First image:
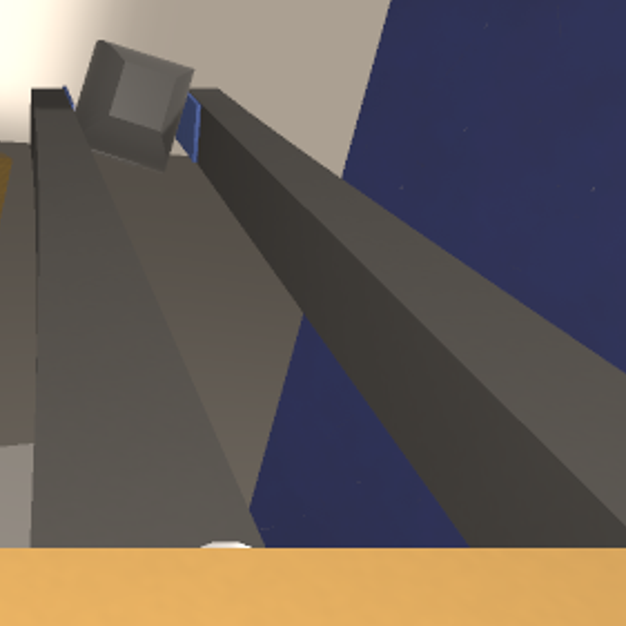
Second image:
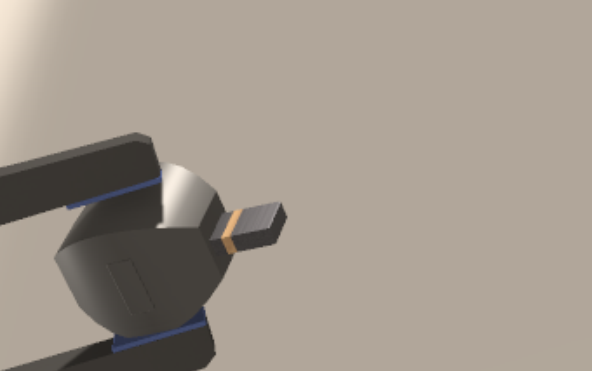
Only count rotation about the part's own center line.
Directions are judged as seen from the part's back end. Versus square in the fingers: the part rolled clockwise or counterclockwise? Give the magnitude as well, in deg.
clockwise, 18 deg
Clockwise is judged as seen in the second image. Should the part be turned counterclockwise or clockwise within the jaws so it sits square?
clockwise
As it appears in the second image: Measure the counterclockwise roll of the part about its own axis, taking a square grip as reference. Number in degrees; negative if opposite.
+18
